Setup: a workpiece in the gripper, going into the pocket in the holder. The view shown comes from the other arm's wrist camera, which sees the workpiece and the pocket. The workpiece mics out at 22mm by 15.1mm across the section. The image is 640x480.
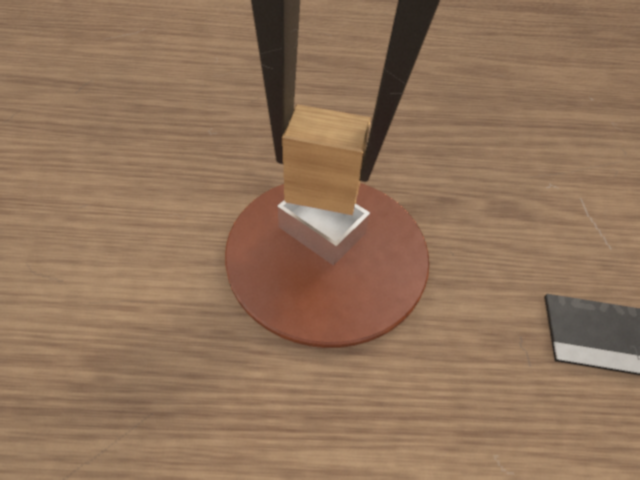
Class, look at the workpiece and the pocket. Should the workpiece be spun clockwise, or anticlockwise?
clockwise

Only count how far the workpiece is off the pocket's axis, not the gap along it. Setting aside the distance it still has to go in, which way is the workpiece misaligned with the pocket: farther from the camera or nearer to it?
Nearer

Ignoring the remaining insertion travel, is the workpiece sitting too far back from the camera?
No.
